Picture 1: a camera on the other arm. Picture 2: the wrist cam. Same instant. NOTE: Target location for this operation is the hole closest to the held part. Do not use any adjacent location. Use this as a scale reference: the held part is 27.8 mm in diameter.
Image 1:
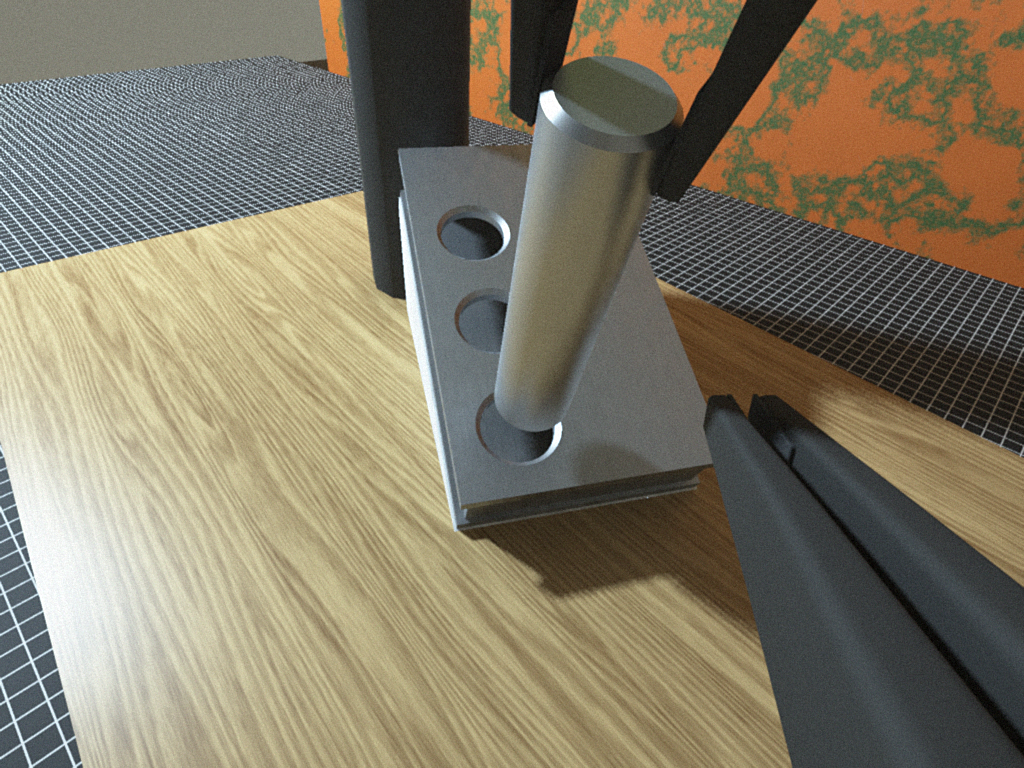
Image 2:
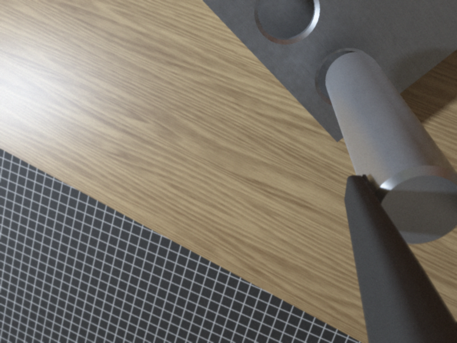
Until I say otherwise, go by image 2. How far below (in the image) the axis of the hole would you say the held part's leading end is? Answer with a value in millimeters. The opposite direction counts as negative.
-5
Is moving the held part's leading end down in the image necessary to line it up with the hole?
Yes
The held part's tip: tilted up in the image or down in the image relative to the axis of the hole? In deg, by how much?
0 deg
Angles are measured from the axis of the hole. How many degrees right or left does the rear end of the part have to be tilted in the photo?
2° right.
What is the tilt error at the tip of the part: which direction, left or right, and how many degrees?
Right, 2°
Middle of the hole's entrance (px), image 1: (518, 424)
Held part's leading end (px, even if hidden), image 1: (531, 399)
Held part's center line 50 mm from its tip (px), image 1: (553, 319)
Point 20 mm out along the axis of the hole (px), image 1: (526, 401)
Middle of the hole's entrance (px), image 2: (345, 78)
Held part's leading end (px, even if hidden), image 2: (352, 77)
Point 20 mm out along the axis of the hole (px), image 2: (353, 90)
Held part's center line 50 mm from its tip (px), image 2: (371, 115)
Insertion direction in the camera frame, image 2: [0.03, -0.49, 0.87]
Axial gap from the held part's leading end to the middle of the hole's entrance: 14 mm
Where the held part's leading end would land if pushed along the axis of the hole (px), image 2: (347, 69)
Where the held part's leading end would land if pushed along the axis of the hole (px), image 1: (525, 415)
